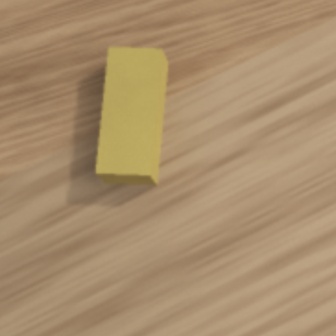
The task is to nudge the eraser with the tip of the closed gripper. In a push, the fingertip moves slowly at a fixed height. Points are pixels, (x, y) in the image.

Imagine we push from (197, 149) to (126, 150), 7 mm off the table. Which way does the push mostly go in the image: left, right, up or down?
left

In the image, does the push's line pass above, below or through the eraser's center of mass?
Below it

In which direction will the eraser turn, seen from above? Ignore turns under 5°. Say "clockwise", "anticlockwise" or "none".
clockwise
